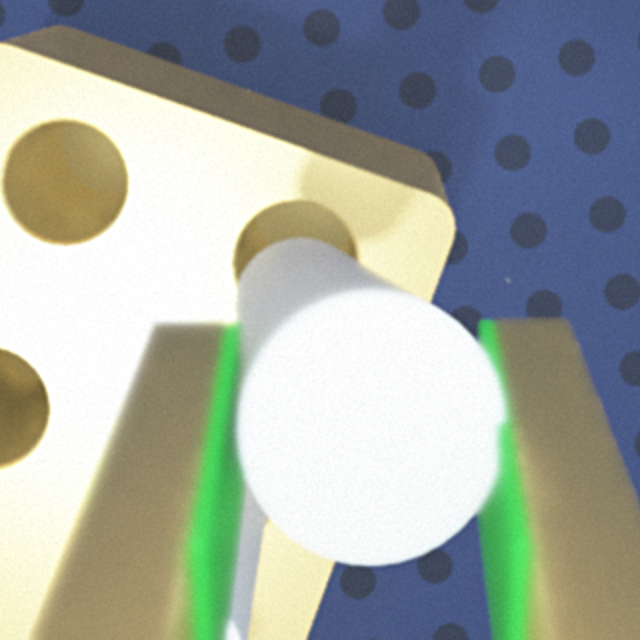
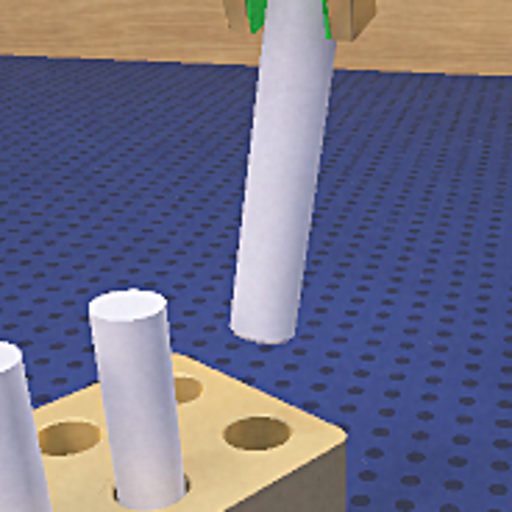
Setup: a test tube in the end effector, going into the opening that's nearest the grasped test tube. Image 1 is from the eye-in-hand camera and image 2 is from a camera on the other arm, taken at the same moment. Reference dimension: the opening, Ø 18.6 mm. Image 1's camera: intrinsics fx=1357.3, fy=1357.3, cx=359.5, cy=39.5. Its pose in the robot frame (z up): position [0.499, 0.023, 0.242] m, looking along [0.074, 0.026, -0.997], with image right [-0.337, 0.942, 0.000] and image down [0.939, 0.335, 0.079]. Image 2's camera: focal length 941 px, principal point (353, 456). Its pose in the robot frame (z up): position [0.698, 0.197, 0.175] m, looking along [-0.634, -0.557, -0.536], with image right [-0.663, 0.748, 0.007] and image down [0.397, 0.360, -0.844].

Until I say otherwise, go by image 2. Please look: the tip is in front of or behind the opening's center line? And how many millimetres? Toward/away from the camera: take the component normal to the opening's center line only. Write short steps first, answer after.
Image 2: tip at (261, 333), opening at (257, 431)
Image 1: tip at (299, 303), opening at (295, 263)
Let g be the gap along the axis, d the offset away from image 2's camera, and s the offset to the right in image 2
s ≈ 2.6 mm
In image 2 it looks 25.3 mm out along the axis: 0.86 g + 0.51 d = 25.3
In image 1 it looks 4.9 mm out along the axis: 0.24 g - 0.75 d - 0.61 s = 4.9
Solving: g = 29.0 mm, d = 0.6 mm
Answer: 0.6 mm behind

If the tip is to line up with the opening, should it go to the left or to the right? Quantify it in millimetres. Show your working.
Tip at (261, 333), opening at (257, 431)
Gap along the axis ≈ 28.9 mm
Pushed straight in, it lands at (266, 429)
Its miss has a component of 9.4 px to the right
Scale that way ≈ 3.64 px/mm
Offset = 9.4 / 3.64 = 2.6 mm
Answer: 2.6 mm left

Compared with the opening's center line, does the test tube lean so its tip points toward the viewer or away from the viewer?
toward

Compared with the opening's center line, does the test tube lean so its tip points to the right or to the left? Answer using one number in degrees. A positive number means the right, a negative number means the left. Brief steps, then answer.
Tip at (261, 333)
50 mm back along its center line: (287, 133)
If it were straight, that would be at (252, 135)
The difference has a component of 36.4 px to the right
At about 4.27 px/mm, that's 36.4 / 4.27 = 8.5 mm
Its back end leans asin(8.5 / 50) = 10° that way, so its tip points to the left
Answer: -10

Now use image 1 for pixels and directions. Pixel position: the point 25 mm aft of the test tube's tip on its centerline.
(311, 323)

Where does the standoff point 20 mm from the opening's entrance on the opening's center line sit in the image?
(288, 299)

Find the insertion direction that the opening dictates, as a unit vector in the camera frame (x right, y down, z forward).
[0.00, -0.08, 1.00]

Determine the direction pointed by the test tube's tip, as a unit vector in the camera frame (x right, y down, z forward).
[-0.10, 0.10, 0.99]

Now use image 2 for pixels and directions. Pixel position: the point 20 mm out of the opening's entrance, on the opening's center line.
(253, 366)

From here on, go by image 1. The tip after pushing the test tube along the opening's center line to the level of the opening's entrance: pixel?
(308, 251)

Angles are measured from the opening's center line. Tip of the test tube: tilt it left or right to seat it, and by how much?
Right by 6°
